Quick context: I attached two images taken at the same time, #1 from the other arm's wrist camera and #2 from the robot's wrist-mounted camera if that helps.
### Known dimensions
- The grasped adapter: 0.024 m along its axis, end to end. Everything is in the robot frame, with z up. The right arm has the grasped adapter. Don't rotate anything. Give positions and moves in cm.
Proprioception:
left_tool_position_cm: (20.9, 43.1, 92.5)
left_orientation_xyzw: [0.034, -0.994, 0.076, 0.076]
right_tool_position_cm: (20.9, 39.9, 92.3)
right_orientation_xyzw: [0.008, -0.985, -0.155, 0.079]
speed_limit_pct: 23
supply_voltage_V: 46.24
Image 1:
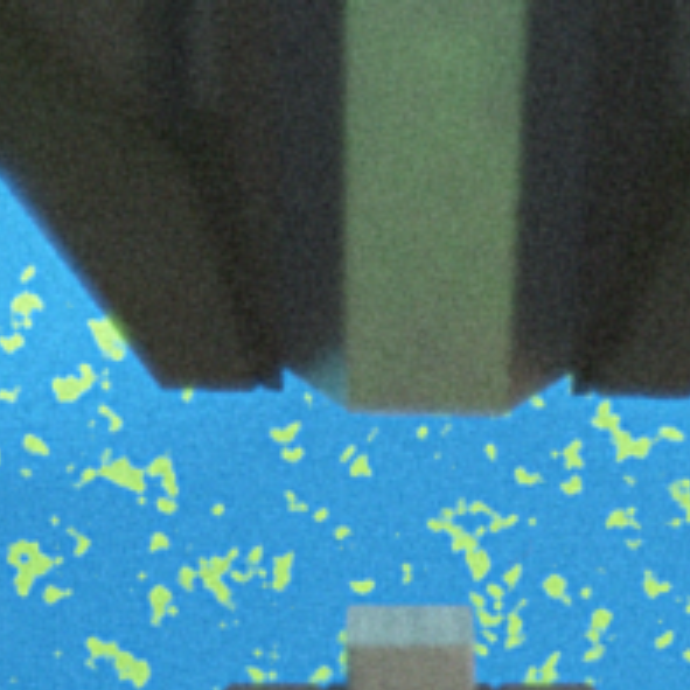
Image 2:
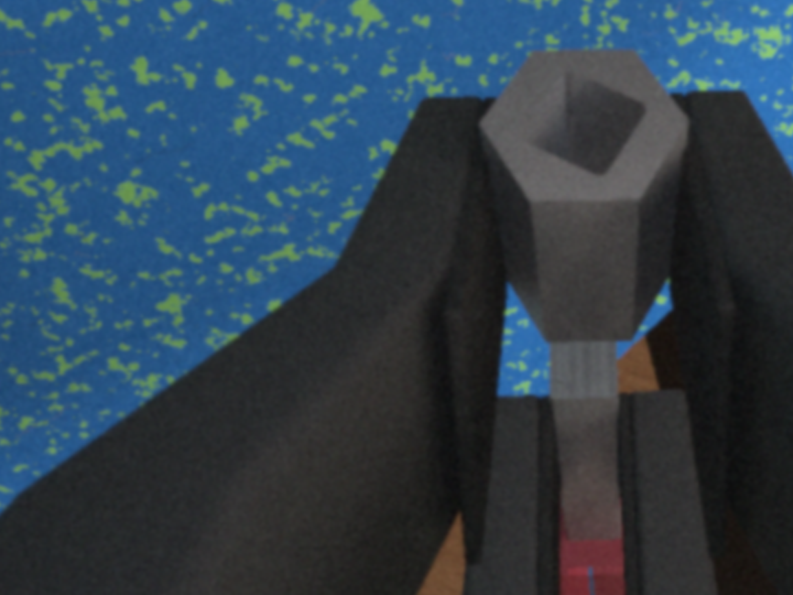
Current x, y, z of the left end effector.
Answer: (20.9, 43.1, 92.5)
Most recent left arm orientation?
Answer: [0.034, -0.994, 0.076, 0.076]
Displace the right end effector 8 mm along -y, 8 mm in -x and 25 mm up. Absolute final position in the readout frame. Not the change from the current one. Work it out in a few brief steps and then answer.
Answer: Now at (20.9, 39.9, 92.3)
Move by (-0.8, -0.8, 2.5)
x: 20.9 - 0.8 = 20.1
y: 39.9 - 0.8 = 39.1
z: 92.3 + 2.5 = 94.8
Answer: (20.1, 39.1, 94.8)
